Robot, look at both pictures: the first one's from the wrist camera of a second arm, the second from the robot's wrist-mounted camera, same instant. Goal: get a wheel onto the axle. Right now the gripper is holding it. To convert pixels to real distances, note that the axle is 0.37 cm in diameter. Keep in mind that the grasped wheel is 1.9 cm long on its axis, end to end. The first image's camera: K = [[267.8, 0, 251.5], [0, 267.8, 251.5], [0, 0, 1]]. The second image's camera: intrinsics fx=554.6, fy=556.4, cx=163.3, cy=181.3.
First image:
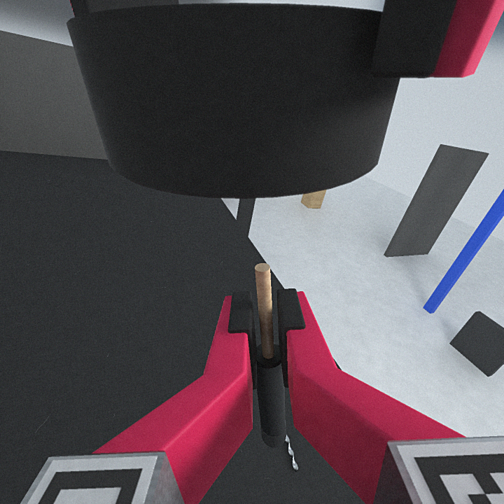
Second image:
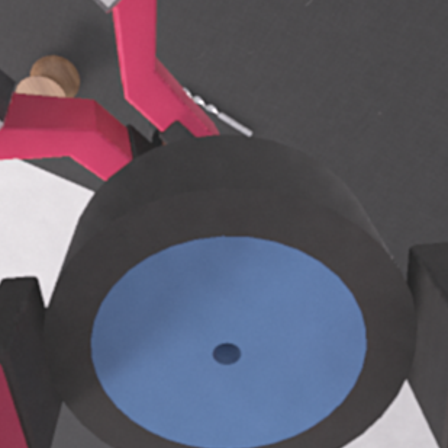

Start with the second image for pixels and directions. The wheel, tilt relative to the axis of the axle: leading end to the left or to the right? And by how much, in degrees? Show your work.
Leading end at (219, 275)
10 mm back along its center line: (223, 313)
If it were straight, that would be at (229, 312)
The difference has a component of 6.2 px to the left
At about 6.57 px/mm, that's 6.2 / 6.57 = 0.9 mm
Its tail end leans asin(0.9 / 10) = 5° that way, so its leading end points to the right
Answer: 5 deg right
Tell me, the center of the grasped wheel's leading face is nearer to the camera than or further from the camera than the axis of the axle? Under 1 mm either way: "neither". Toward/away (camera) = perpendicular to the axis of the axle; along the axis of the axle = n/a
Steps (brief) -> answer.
The second image: leading end at (219, 275), axle at (179, 195)
The first image: leading end at (245, 149), axle at (262, 267)
Let g be the gap along the axis, d the offset away from the second image's camera, and s the offset to the right in the second image
s ≈ 4.1 mm
In the second image it looks 14.4 mm out along the axis: 0.45 g + 0.89 d - 0.03 s = 14.4
In the first image it looks 24.3 mm out along the axis: 0.82 g + 0.48 d + 0.3 s = 24.3
Solving: g = 26.4 mm, d = 3.0 mm
Answer: further
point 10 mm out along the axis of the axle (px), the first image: (259, 230)
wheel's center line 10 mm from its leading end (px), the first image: (244, 93)
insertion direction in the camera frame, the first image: [0.08, 0.85, 0.52]
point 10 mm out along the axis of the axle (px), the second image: (183, 218)
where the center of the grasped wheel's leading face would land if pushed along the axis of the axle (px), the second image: (201, 203)
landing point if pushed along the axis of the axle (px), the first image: (254, 257)
